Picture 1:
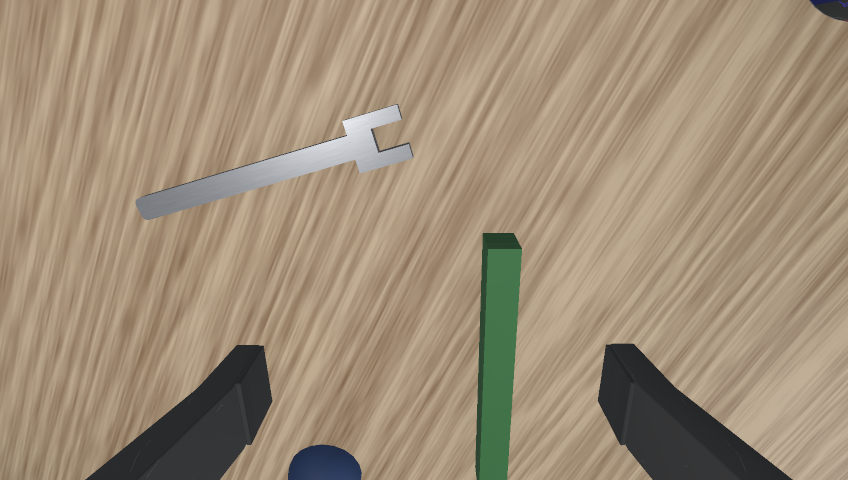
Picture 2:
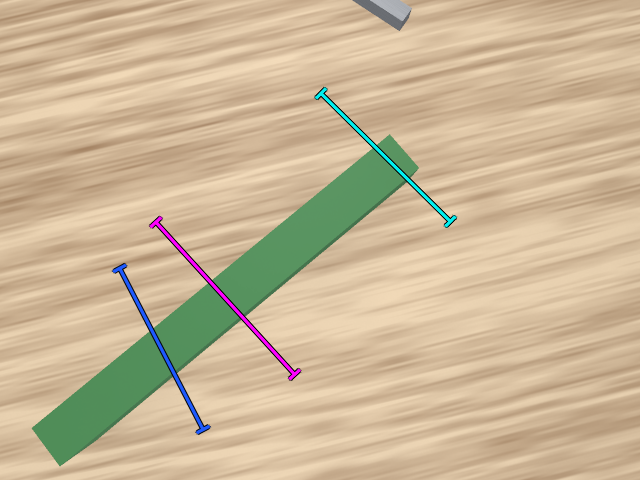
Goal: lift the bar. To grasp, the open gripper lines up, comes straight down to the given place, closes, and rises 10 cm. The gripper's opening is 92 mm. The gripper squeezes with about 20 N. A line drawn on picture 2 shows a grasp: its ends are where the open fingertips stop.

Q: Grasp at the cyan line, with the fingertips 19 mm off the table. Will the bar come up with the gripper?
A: Yes.
